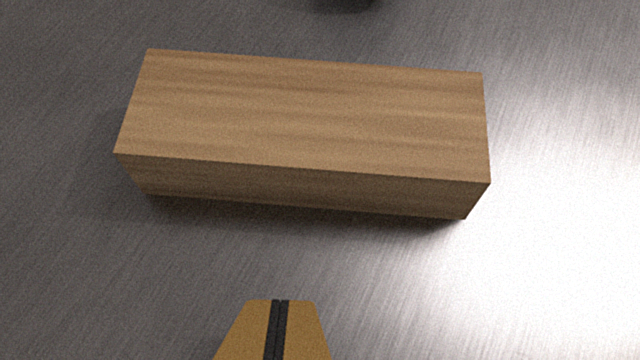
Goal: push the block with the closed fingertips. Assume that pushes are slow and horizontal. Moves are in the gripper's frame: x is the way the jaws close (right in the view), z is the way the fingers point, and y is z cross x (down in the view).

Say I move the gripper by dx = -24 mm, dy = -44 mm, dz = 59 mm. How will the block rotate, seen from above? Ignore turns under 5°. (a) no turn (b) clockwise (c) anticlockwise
b
